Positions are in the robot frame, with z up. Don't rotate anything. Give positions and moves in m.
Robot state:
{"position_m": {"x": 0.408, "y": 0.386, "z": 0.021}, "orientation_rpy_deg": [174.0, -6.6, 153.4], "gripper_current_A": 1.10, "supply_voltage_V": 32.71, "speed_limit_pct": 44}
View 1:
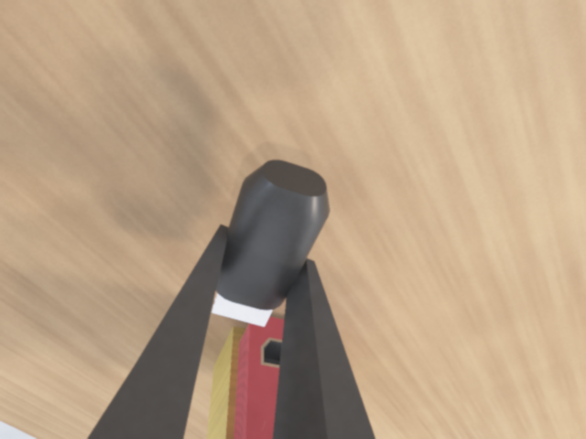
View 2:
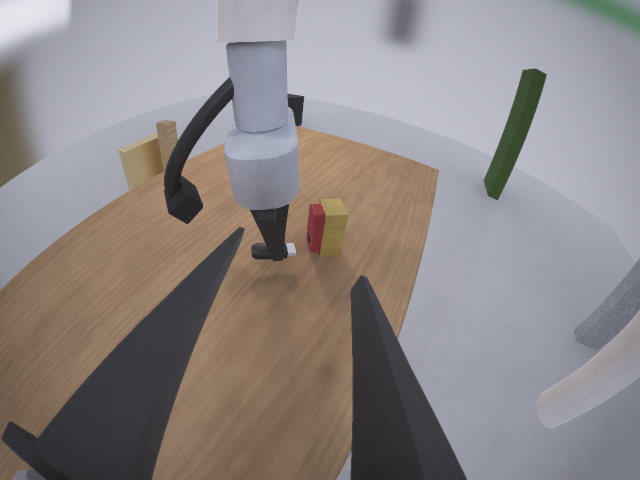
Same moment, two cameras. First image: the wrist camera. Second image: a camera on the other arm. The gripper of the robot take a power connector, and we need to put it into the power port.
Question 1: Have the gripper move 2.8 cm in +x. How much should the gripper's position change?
{"x": 0.028, "y": 0.000, "z": 0.000}

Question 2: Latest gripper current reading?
1.10 A
